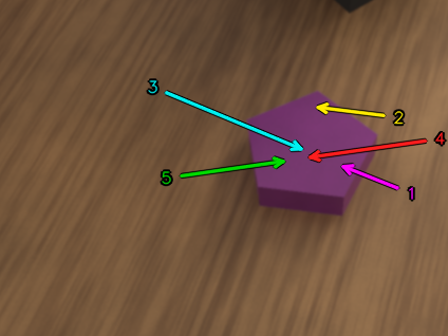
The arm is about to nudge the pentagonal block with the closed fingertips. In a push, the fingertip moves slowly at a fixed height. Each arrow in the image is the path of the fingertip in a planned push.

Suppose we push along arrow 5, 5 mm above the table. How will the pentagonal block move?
It slides along with almost no turn.
